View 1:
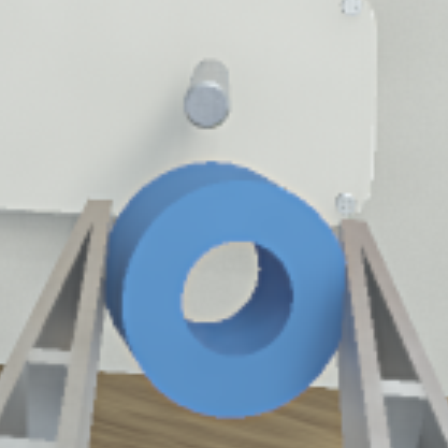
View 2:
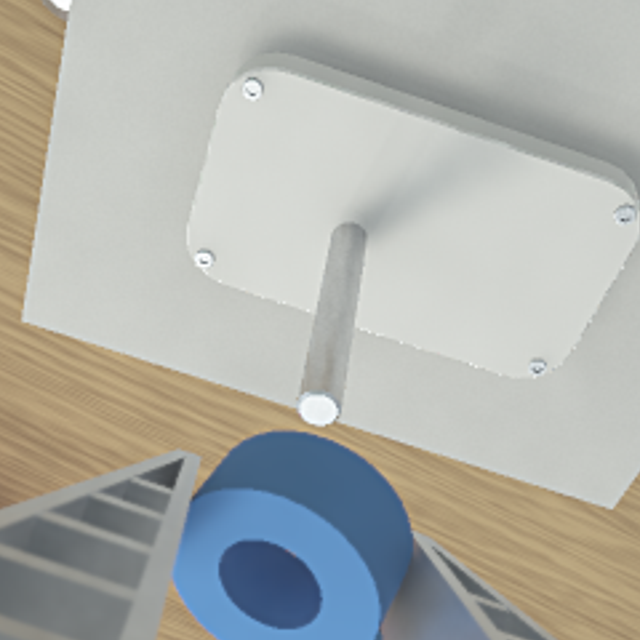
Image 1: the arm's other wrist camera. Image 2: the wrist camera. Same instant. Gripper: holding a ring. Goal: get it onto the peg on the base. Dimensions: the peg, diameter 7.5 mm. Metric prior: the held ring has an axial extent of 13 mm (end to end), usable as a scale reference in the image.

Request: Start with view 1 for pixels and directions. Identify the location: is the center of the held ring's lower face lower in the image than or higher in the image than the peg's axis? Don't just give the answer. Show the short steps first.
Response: Leading end at (207, 269), peg at (206, 105)
Gap along the axis ≈ 41.9 mm
Pushed straight on, it lands at (211, 208)
Its miss has a component of 103.0 px down in the image
Scale that way ≈ 6.43 px/mm
Offset = 103.0 / 6.43 = 16.0 mm
=> Lower
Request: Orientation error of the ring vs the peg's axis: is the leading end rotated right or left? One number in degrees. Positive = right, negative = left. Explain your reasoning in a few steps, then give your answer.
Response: Leading end at (207, 269)
10 mm back along its center line: (230, 292)
If it were straight, that would be at (206, 289)
The difference has a component of 24.1 px right
At about 8.72 px/mm, that's 24.1 / 8.72 = 2.8 mm
Its back end leans asin(2.8 / 10) = 16° that way, so its leading end points left
=> -16
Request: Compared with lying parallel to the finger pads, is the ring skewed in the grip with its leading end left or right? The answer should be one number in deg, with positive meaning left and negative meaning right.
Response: 15
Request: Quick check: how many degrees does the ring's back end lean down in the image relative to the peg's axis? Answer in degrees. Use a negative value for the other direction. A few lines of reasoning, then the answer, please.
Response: Leading end at (207, 269)
10 mm back along its center line: (230, 292)
If it were straight, that would be at (206, 289)
The difference has a component of 2.5 px down in the image
At about 8.77 px/mm, that's 2.5 / 8.77 = 0.3 mm
Its back end leans asin(0.3 / 10) = 2° that way, so its leading end points up in the image
=> 2
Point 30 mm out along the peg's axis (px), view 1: (203, 127)
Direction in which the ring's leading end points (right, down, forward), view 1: [-0.17, 0.01, 0.98]
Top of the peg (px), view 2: (318, 410)
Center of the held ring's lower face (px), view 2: (310, 521)
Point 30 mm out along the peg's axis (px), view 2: (295, 539)
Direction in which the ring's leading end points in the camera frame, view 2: [0.40, -0.51, 0.76]
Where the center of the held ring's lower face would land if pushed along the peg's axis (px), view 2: (341, 333)
